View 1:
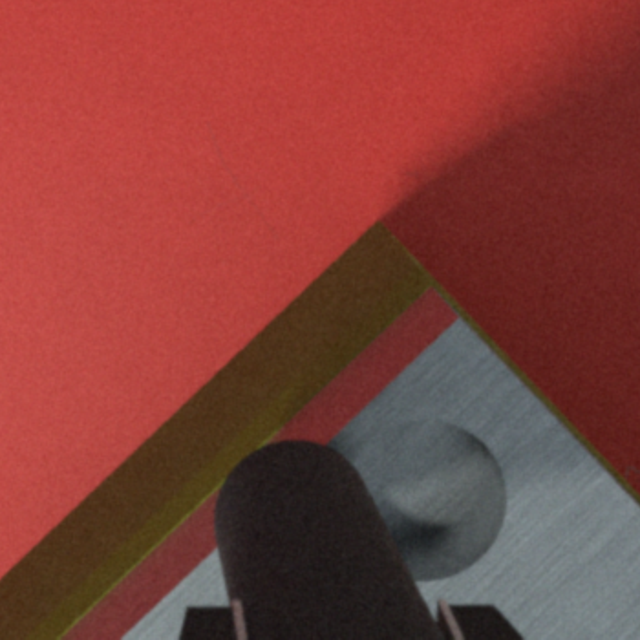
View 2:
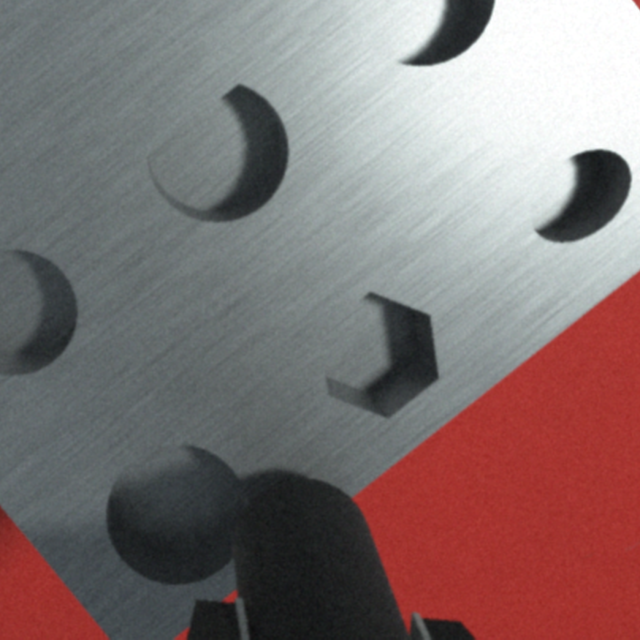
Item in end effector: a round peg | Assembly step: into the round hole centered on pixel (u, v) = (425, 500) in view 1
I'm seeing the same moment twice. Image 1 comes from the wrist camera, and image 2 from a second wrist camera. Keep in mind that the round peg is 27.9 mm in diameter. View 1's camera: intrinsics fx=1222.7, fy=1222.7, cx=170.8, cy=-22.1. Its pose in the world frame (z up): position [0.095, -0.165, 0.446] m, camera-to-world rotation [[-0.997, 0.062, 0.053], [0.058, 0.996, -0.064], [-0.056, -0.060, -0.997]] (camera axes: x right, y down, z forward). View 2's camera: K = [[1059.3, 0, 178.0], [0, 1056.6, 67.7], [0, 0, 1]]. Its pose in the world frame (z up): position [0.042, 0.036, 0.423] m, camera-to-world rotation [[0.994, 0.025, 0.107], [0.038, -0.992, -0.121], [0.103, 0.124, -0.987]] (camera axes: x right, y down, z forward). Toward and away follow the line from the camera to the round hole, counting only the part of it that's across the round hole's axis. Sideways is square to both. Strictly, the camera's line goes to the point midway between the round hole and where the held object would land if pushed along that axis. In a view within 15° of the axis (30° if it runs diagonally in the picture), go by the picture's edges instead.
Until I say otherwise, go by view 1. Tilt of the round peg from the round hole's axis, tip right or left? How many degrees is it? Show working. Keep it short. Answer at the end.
Tip at x=293, y=518
30 mm back along its center line: x=326, y=612
If it were straight, that would be at x=318, y=613
The difference has a component of 7.1 px right
At about 6.72 px/mm, that's 7.1 / 6.72 = 1.1 mm
Its back end leans asin(1.1 / 30) = 2° that way, so its tip points left
Final answer: 2° left
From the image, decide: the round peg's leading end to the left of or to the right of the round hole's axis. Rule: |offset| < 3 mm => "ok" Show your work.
Tip at x=293, y=518, round hole at x=425, y=500
Gap along the axis ≈ 7.9 mm
Pushed straight in, it lands at x=287, y=497
Its miss has a component of 127.2 px left
Scale that way ≈ 5.55 px/mm
Offset = 127.2 / 5.55 = 22.9 mm
Final answer: left
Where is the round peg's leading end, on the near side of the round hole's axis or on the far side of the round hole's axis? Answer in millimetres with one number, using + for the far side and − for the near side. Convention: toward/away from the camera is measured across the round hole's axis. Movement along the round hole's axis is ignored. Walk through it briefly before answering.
View 1: tip at x=293, y=518, round hole at x=425, y=500
View 2: tip at x=302, y=546, round hole at x=177, y=514
Let g be the gap along the axis, d the offset away from view 1's camera, and s the offset to the right in view 1
s ≈ -22.9 mm
In view 1 it looks -7.1 mm out along the axis: 0.46 g + 0.88 d + 0.09 s = -7.1
In view 2 it looks 7.4 mm out along the axis: 0.42 g - 0.89 d + 0.2 s = 7.4
Solving: g = 7.8 mm, d = -9.8 mm
Final answer: -9.8
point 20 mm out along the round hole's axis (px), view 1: x=454, y=556
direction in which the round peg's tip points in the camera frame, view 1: [-0.07, -0.03, 1.00]
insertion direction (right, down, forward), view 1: [-0.03, -0.03, 1.00]
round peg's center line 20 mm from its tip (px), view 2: x=314, y=598
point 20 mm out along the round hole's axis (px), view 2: x=180, y=562
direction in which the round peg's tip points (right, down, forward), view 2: [0.01, -0.03, 1.00]
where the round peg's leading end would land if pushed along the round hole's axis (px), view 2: x=296, y=528
